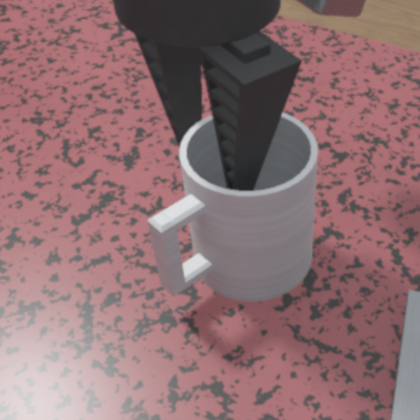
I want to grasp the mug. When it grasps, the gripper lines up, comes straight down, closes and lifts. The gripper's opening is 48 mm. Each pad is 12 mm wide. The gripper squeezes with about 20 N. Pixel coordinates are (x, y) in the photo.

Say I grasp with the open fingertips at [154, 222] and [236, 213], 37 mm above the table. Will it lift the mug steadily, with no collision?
Yes
